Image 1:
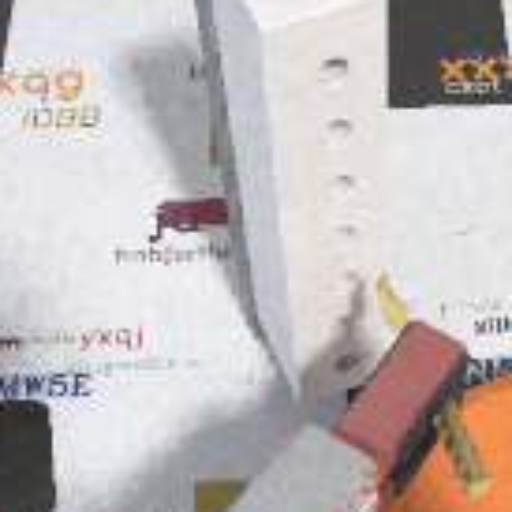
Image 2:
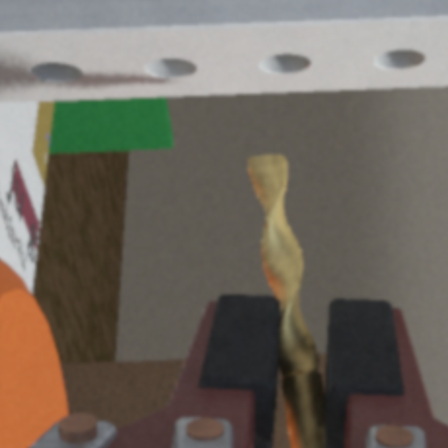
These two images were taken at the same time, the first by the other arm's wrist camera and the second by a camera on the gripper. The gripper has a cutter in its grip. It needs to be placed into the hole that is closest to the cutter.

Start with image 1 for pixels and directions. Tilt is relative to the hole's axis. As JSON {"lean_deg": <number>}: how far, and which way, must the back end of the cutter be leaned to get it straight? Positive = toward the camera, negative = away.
{"lean_deg": -8}
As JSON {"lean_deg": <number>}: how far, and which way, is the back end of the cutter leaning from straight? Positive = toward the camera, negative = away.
{"lean_deg": 8}
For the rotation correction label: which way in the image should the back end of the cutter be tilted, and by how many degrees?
Right, 3°
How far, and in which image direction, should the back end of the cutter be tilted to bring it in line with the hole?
3° to the right
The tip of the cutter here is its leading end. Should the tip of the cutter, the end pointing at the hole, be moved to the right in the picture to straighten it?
No
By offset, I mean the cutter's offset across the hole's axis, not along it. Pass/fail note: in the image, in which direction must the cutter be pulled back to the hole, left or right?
Left
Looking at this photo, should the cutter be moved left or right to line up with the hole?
It should be moved left.
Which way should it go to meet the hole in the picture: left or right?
Left
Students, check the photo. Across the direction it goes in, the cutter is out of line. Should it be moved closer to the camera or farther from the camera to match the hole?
Closer
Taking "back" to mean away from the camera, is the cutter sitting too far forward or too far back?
too far back
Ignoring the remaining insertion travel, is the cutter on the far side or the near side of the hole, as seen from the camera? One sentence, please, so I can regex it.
It is on the far side.
